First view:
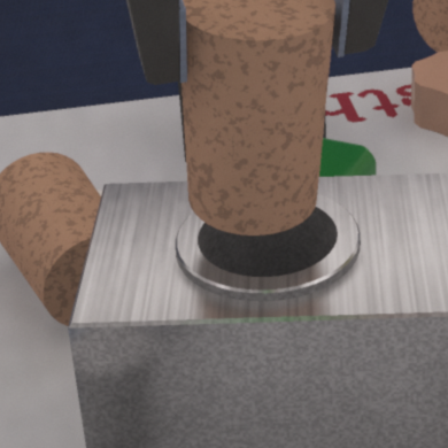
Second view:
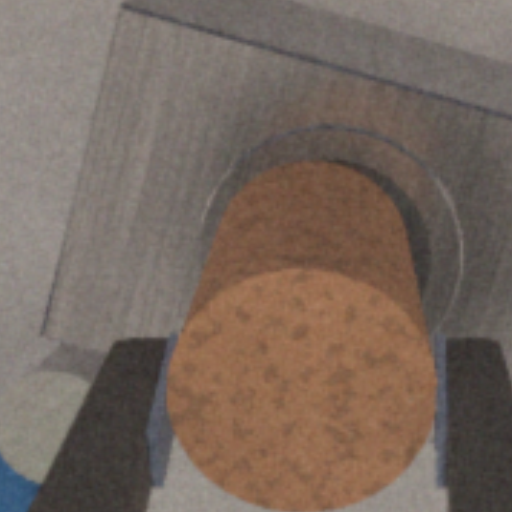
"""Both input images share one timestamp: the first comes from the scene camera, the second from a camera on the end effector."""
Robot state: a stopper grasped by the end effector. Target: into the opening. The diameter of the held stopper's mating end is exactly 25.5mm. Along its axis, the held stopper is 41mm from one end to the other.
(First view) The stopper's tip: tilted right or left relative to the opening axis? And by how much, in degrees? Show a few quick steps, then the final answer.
Tip at [252, 195]
30 mm back along its center line: [255, 56]
If it were straight, that would be at [244, 51]
The difference has a component of 10.8 px right
At about 5.72 px/mm, that's 10.8 / 5.72 = 1.9 mm
Its rear end leans asin(1.9 / 30) = 4° that way, so its tip points left
Answer: 4° left
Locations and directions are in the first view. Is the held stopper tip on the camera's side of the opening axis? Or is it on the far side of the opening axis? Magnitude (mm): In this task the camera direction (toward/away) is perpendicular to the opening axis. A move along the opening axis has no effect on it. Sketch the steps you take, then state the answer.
The first view: tip at [252, 195], opening at [267, 235]
The second view: tip at [312, 252], opening at [329, 257]
Let g be the gap along the axis, d the offset away from the first view's camera, and s the offset to the right in the first view
s ≈ -2.3 mm
In the first view it looks 7.5 mm out along the axis: 0.83 g + 0.56 d = 7.5
In the second view it looks -0.2 mm out along the axis: 0.29 g - 0.96 d + 0.01 s = -0.2
Solving: g = 7.4 mm, d = 2.4 mm
Answer: 2.4 mm to the far side
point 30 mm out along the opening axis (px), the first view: [259, 94]
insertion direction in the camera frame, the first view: [0.03, 0.88, 0.47]
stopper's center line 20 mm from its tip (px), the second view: [307, 314]
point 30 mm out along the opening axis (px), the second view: [313, 333]
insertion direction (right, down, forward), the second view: [0.00, -0.25, 0.97]
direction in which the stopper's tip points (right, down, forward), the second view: [-0.04, -0.32, 0.95]
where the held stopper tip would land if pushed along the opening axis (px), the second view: [316, 236]
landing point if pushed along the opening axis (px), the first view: [254, 228]
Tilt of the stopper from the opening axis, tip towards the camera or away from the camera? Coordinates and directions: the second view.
towards
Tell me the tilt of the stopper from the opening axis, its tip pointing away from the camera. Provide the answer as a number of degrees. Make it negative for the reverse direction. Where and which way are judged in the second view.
-4
